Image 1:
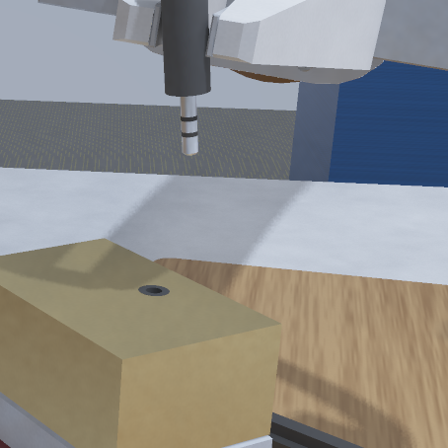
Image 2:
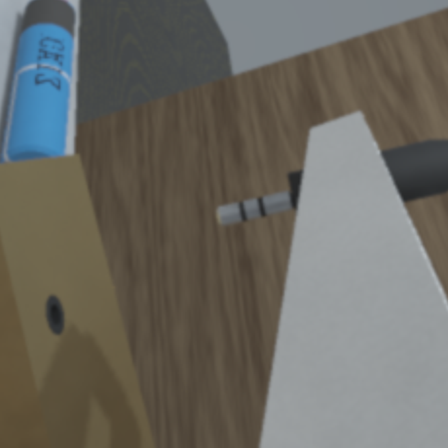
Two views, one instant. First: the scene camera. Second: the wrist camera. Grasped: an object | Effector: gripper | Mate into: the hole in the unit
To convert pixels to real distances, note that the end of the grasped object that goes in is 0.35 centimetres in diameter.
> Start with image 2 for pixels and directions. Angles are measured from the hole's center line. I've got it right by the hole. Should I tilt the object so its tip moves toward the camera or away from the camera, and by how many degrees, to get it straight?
Tip away from the camera, 6°
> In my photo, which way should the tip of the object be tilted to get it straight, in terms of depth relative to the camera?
Away from the camera
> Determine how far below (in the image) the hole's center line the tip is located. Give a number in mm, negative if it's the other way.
-8.9
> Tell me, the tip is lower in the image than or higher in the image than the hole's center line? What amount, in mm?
Higher, 8.9 mm
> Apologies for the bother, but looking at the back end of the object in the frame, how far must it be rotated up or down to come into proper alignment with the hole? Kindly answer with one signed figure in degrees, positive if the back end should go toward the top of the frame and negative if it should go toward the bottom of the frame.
+3°
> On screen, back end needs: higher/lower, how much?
Higher, 3°
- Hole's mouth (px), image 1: (153, 290)
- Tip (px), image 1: (190, 153)
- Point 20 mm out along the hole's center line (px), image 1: (159, 209)
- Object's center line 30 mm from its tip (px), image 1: (184, 17)
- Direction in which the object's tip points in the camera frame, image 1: [0.11, 0.94, 0.34]
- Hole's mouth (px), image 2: (55, 314)
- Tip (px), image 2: (218, 217)
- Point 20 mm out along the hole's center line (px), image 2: (154, 287)
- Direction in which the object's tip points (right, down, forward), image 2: [-0.97, 0.24, 0.05]
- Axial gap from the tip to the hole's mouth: 35.2 mm
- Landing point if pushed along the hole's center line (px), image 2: (43, 267)
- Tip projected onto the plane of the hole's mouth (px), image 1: (178, 302)
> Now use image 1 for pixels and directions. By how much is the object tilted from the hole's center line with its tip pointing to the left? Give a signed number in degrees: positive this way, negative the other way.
-7
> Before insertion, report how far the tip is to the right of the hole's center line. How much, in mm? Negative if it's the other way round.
5.8
